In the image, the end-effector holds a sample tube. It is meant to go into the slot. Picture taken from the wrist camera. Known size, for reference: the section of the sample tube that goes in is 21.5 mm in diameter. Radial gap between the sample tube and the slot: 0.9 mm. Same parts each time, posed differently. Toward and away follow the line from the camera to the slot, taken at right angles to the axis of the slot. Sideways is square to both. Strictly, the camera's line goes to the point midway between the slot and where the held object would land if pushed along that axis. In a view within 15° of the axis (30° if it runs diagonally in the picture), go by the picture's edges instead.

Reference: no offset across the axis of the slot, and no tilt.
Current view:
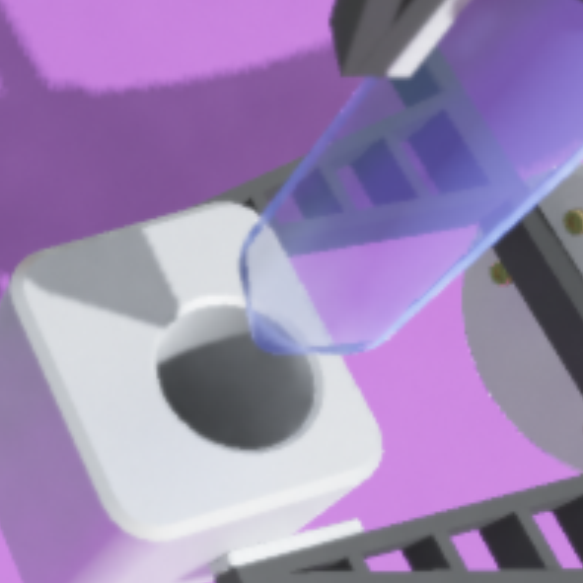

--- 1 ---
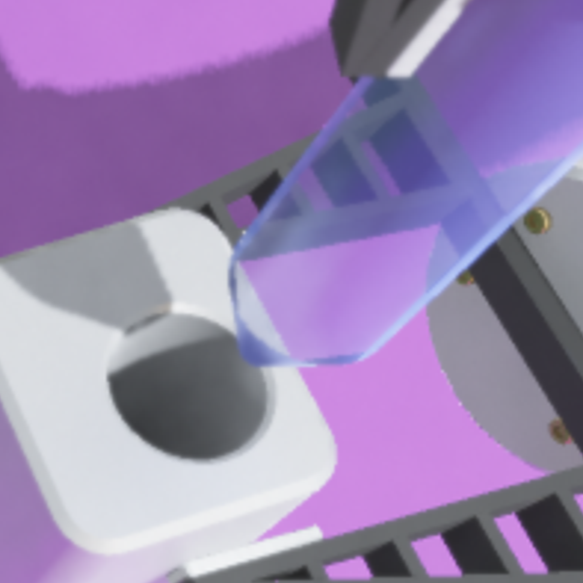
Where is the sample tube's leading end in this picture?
(258, 349)

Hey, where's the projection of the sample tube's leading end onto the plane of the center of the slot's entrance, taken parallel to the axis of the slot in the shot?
(229, 381)

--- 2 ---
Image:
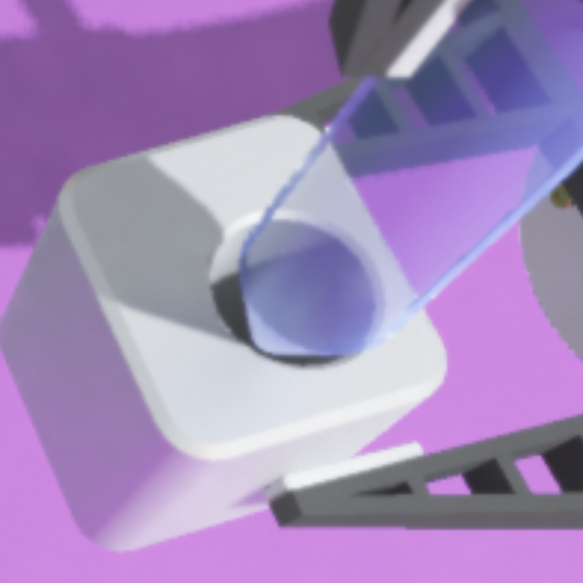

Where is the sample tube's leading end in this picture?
(270, 335)

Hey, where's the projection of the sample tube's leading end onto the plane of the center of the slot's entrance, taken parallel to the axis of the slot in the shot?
(264, 341)

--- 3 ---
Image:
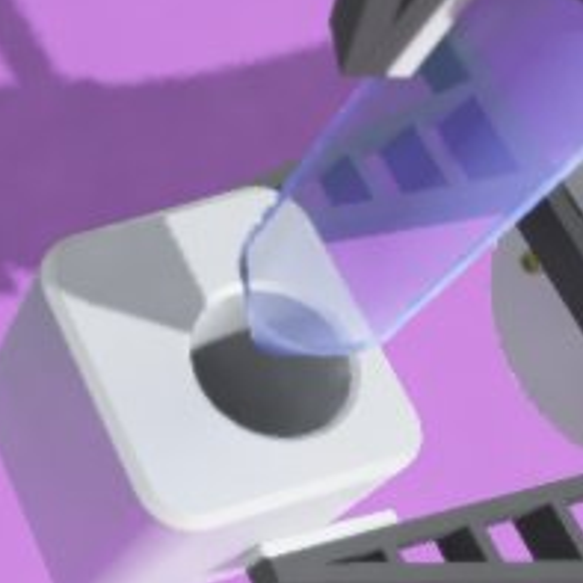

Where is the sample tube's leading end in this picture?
(270, 335)

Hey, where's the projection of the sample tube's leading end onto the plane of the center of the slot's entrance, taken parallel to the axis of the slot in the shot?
(247, 361)

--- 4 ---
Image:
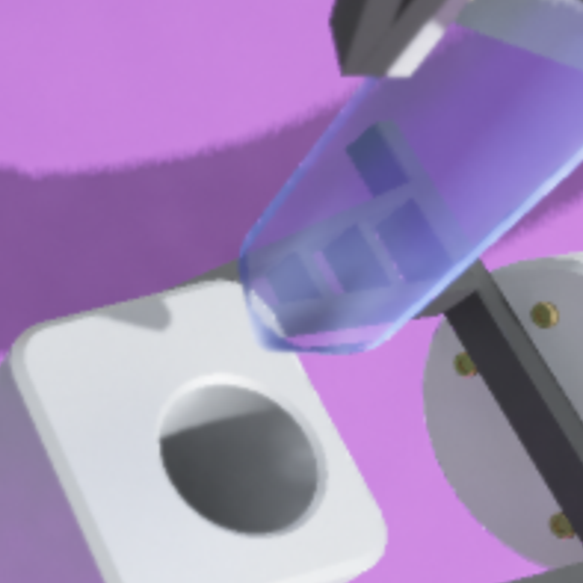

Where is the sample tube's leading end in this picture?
(270, 335)

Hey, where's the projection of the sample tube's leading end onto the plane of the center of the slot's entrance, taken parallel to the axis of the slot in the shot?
(228, 378)

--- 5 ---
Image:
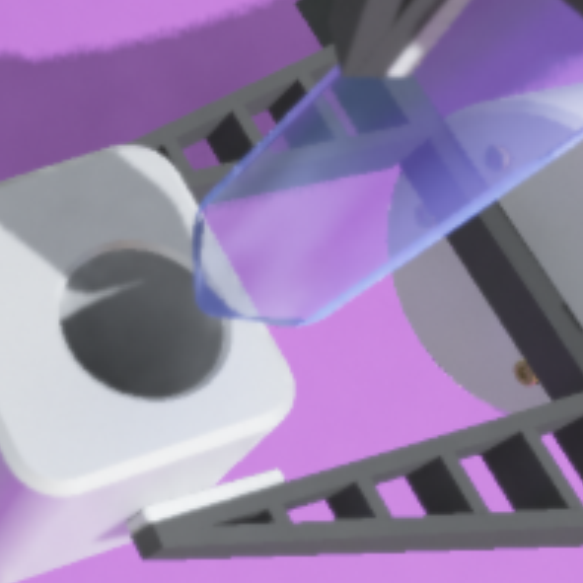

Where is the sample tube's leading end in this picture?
(213, 299)

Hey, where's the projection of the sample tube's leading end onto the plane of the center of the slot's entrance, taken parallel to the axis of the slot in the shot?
(208, 305)

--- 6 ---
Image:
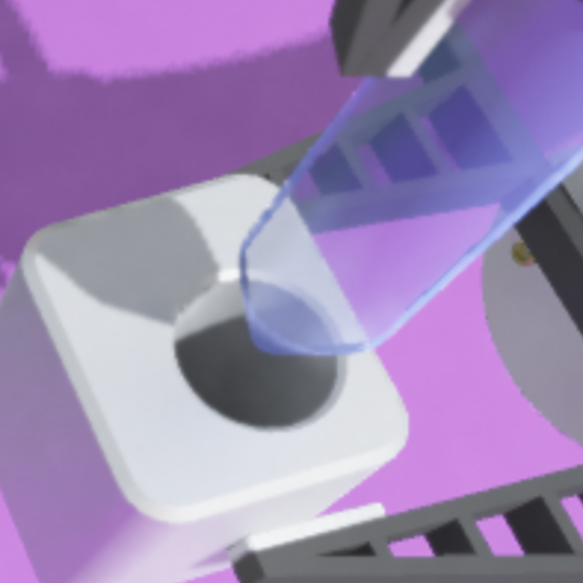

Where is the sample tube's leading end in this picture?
(270, 335)

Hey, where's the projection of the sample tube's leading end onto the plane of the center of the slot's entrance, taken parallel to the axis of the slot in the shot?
(257, 349)

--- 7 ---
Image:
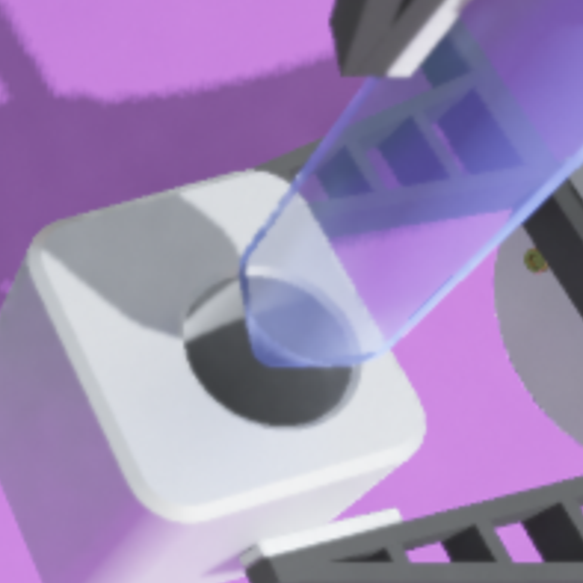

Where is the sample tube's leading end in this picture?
(271, 349)

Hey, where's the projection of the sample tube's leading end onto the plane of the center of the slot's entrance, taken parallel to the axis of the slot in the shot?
(271, 349)
